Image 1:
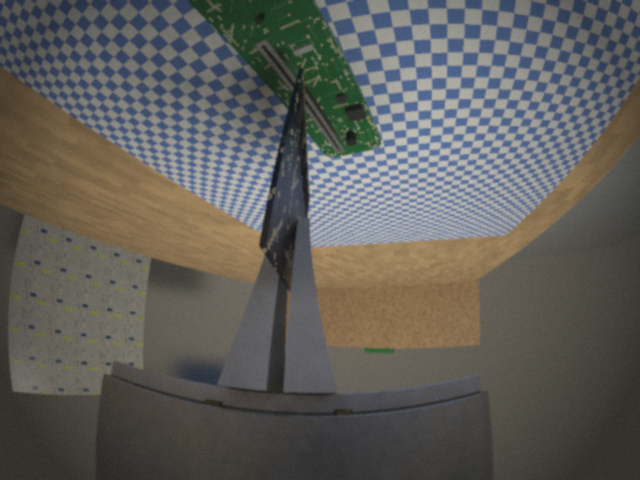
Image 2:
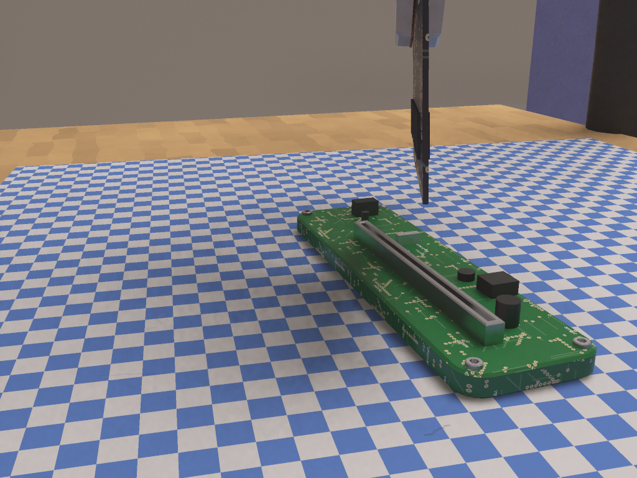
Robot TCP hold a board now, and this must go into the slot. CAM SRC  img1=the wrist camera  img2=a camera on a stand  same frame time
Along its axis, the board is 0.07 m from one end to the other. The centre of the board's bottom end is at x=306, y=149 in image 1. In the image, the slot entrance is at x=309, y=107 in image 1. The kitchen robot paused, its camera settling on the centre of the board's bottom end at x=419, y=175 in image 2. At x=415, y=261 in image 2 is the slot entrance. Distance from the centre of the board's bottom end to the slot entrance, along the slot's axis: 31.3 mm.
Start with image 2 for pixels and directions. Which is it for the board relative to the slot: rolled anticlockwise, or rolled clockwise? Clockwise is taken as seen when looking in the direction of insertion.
clockwise
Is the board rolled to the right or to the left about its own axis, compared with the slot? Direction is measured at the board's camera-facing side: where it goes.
left
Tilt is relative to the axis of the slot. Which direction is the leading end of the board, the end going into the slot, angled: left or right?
right
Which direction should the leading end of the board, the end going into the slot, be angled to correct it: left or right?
left
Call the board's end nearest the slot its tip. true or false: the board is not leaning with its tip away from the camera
true
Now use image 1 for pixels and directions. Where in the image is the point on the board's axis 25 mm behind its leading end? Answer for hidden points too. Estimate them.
x=300, y=189
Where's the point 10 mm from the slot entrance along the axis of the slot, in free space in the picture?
x=308, y=119
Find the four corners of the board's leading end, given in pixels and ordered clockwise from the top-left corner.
x=299, y=73, x=303, y=73, x=310, y=194, x=307, y=194
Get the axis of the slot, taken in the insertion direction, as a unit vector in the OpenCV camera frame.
[0.03, -0.96, 0.28]
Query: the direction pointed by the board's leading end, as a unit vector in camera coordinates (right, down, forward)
[0.08, -0.93, 0.36]
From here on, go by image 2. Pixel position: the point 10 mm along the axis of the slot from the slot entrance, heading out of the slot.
x=416, y=235
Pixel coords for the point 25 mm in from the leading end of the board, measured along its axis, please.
x=419, y=99
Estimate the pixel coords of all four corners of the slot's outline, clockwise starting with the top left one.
x=362, y=223, x=366, y=223, x=490, y=316, x=484, y=317
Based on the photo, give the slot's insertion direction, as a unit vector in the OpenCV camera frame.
[0.00, 0.95, 0.33]
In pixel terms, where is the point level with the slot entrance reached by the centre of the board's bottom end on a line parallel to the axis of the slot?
x=415, y=262
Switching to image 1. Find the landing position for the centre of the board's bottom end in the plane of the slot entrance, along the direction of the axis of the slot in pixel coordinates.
x=309, y=107
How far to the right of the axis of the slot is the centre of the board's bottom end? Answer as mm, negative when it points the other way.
0
